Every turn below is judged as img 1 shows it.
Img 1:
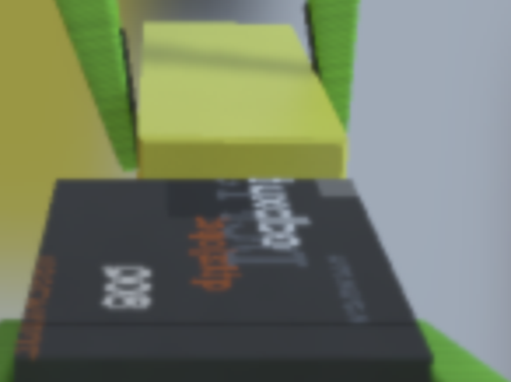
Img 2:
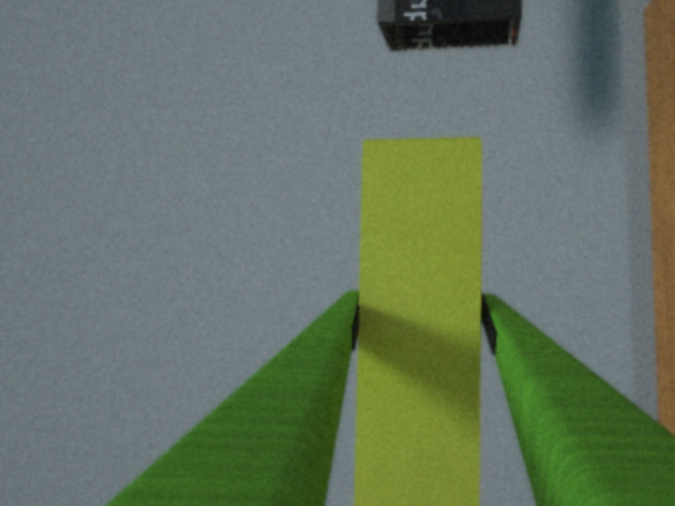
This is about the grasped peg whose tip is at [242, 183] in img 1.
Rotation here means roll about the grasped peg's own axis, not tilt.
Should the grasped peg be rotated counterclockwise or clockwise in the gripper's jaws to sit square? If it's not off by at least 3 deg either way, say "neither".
Counterclockwise
